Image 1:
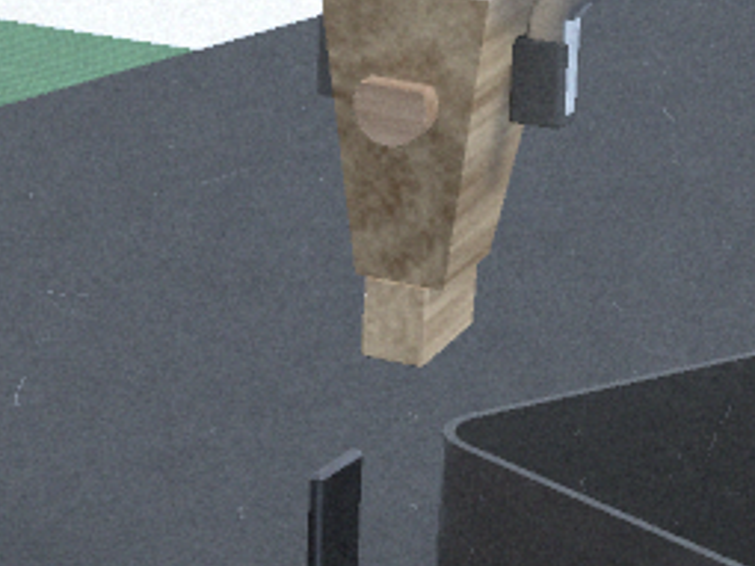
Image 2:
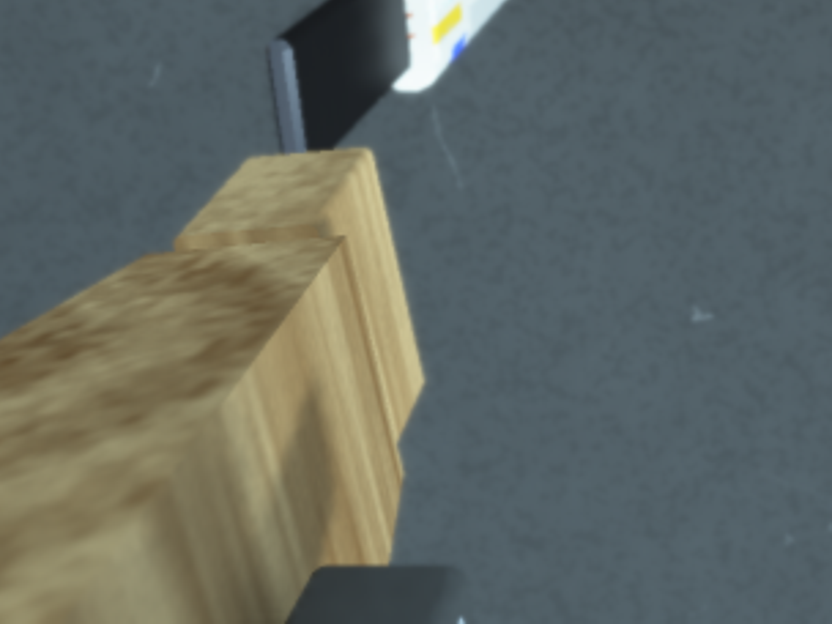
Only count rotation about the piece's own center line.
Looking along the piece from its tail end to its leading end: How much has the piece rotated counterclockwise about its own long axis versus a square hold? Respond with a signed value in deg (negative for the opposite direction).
4

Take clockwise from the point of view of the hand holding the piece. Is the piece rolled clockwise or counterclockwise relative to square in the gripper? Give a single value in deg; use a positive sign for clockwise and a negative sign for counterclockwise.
-4

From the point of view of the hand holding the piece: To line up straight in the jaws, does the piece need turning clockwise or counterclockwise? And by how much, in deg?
clockwise, 4°

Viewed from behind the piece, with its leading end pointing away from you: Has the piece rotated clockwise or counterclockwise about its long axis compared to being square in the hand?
counterclockwise

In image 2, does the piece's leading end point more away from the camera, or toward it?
away
